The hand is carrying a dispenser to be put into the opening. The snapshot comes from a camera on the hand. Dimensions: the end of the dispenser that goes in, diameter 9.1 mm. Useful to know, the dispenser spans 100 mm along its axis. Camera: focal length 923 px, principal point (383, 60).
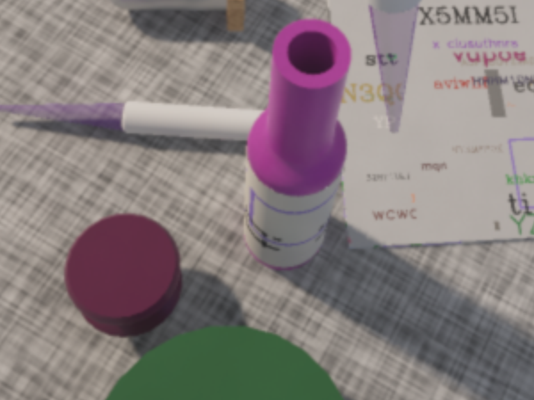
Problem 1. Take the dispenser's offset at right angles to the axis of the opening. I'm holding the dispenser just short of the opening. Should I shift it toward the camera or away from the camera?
I should shift it away from the camera.
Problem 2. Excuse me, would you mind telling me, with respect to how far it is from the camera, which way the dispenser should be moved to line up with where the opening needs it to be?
Farther from the camera
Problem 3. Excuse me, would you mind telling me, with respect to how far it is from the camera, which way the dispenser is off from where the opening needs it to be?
Too near the camera
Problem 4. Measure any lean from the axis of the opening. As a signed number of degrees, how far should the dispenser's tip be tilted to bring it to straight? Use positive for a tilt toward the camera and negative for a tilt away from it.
-8°
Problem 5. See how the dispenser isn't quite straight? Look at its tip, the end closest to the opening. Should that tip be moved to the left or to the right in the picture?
Left
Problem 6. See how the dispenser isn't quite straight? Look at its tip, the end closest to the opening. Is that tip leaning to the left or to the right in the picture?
Right
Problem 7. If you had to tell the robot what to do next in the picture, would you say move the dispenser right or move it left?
I'd say move it left.
